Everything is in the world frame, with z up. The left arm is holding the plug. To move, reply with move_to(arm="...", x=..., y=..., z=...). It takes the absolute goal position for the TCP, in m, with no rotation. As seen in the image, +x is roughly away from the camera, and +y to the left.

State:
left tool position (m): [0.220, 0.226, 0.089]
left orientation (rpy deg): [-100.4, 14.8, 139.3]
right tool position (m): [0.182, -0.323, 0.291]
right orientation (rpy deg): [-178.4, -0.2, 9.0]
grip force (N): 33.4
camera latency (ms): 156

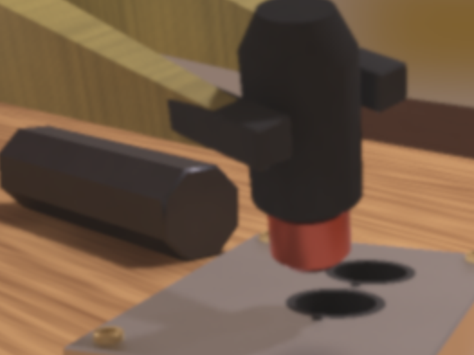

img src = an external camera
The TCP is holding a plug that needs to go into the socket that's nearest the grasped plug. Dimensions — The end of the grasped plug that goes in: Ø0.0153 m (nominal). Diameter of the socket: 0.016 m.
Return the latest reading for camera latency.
156 ms
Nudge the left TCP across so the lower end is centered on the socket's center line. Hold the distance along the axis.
move_to(arm="left", x=0.225, y=0.222, z=0.089)
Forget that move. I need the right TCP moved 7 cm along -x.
move_to(arm="right", x=0.112, y=-0.323, z=0.291)
